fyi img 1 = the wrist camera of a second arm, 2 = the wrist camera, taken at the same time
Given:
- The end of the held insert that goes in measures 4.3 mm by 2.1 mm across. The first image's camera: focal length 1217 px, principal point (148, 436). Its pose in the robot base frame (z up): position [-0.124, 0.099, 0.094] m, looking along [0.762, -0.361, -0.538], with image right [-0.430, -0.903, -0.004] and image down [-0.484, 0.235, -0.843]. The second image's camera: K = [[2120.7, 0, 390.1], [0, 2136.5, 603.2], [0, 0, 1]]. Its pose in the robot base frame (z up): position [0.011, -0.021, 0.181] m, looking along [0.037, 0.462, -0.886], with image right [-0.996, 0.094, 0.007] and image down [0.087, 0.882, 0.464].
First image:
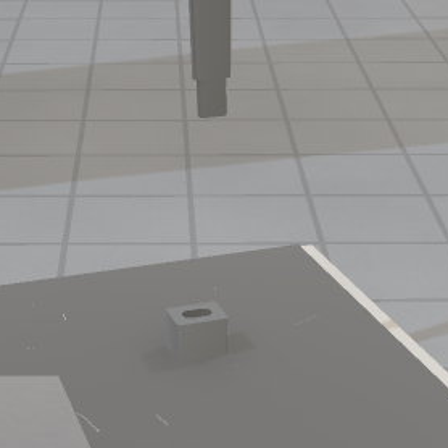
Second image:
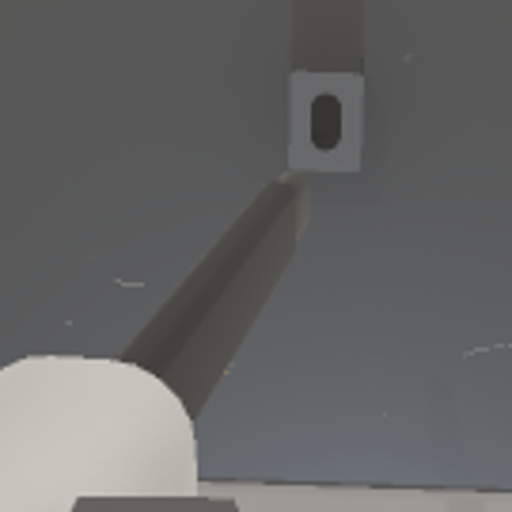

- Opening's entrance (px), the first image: (196, 313)
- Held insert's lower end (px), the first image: (212, 116)
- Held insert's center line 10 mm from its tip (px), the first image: (210, 39)
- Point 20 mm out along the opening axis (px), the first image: (199, 183)
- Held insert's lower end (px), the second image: (293, 200)
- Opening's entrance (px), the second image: (325, 122)
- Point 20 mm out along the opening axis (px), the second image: (320, 196)
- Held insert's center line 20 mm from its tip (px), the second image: (227, 293)
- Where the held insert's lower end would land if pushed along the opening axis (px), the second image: (305, 92)
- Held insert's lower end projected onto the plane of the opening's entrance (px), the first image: (207, 306)

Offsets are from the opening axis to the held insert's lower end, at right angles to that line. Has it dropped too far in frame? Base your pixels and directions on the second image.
No

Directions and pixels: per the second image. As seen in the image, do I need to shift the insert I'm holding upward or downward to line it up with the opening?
downward

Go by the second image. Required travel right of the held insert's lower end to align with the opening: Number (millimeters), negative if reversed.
1.6

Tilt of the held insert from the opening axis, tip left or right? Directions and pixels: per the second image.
Right

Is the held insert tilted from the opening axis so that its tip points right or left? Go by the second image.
Right

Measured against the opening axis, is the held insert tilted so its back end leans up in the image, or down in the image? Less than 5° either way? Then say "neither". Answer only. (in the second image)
neither

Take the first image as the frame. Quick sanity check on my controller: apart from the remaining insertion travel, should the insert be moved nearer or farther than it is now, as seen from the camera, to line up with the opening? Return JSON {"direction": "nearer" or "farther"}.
{"direction": "nearer"}

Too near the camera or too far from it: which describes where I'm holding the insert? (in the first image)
Too far from it.

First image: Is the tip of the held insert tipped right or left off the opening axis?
Right
